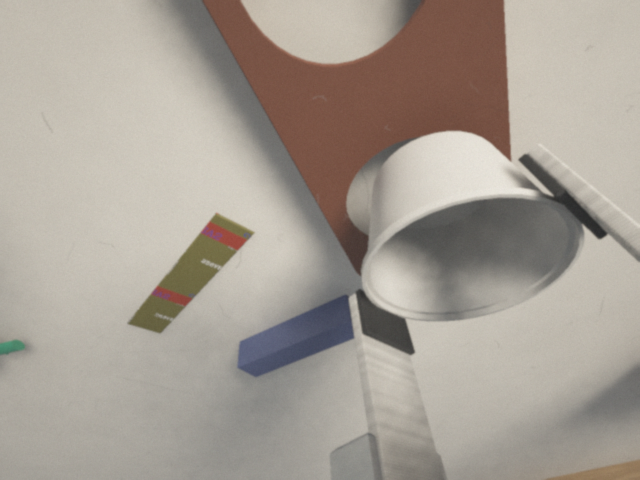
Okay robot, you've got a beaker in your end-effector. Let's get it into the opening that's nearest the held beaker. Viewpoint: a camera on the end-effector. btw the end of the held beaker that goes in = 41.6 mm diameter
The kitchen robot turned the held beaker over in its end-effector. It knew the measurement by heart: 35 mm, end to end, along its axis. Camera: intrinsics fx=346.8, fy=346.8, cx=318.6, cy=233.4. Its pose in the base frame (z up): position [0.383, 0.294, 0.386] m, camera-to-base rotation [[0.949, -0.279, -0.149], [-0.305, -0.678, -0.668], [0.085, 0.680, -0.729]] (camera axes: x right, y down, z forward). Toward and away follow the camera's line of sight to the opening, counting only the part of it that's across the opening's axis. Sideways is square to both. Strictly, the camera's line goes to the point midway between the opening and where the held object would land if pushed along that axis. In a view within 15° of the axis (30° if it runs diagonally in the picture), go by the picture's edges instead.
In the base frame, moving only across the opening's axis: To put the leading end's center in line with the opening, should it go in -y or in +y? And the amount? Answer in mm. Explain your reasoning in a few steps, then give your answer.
Move right ≈ -8.4 mm, along [0.97, 0.24, 0.00]
Move away from the camera ≈ 9.9 mm, along [0.24, -0.97, 0.00]
y: -8.4 × 0.24 + 9.9 × -0.97 = -11.6 mm
Final answer: 11.6 mm -y

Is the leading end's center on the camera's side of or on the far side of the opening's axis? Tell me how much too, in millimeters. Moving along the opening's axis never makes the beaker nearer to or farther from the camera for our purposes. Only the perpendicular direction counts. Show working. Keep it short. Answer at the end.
Leading end at (434, 186), opening at (412, 197)
Gap along the axis ≈ 10.9 mm
Pushed straight in, it lands at (424, 168)
Its miss has a component of 20.5 px towards the camera
Scale that way ≈ 2.07 px/mm
Offset = 20.5 / 2.07 = 9.9 mm
Final answer: 9.9 mm to the camera's side

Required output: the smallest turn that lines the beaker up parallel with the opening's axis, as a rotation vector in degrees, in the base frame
[-4, 5, 0]

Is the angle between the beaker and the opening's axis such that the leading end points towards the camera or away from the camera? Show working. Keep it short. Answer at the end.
If it were straight, the beaker would be seen about 42° from end-on
It's seen about 44° from end-on
Its back end leans 44 - 42 = 2° away from the camera, so its leading end points towards the camera
Final answer: Towards

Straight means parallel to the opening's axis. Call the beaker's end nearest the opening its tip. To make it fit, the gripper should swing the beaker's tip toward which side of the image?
Left

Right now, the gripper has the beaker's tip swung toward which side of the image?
Right
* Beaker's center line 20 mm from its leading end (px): (450, 230)
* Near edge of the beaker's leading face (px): (413, 140)
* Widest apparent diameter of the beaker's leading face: 133 px
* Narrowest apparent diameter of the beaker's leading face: 90 px
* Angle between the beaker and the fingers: 9°
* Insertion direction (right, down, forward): [-0.09, -0.68, 0.73]
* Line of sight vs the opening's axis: 42°
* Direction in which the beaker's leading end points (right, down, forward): [-0.01, -0.74, 0.67]
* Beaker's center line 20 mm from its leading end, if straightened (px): (457, 226)
